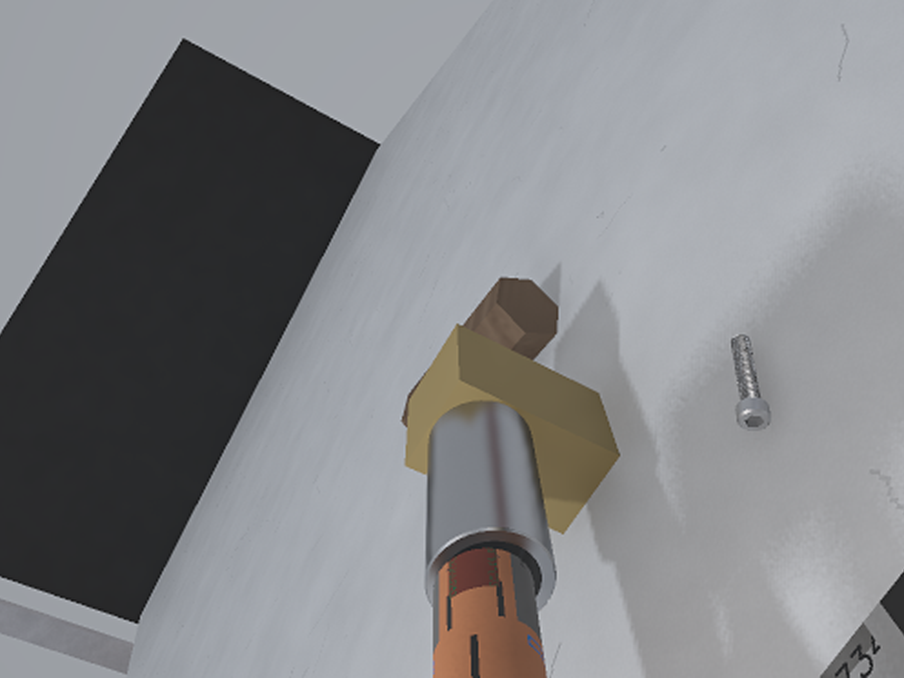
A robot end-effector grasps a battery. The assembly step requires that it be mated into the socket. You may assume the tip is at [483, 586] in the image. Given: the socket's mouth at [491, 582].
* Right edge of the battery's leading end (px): [533, 581]
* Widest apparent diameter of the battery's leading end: 100 px
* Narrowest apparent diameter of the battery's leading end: 78 px
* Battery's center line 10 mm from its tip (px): [486, 629]
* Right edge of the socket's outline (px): [541, 577]
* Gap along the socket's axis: 1.8 mm
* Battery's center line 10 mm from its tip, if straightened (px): [486, 629]
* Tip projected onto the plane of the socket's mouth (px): [483, 579]
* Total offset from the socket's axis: 1.6 mm
